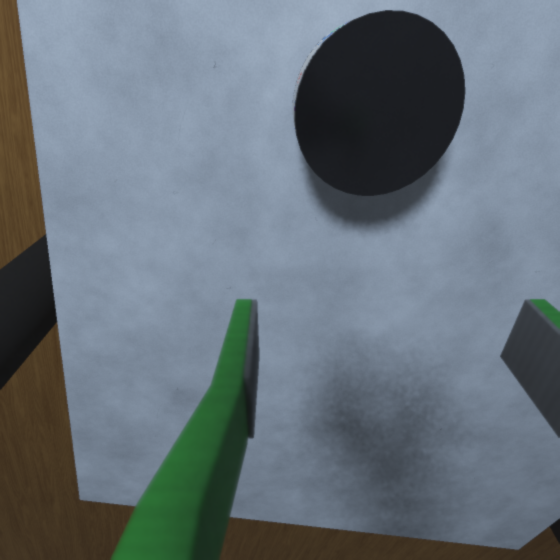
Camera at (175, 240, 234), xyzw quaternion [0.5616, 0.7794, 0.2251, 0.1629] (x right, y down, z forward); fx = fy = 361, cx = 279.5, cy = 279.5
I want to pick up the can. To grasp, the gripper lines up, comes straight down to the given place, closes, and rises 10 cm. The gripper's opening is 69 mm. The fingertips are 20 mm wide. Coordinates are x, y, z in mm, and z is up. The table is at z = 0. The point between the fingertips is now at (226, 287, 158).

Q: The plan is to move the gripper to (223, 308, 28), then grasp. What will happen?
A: It slips out as the fingers close.
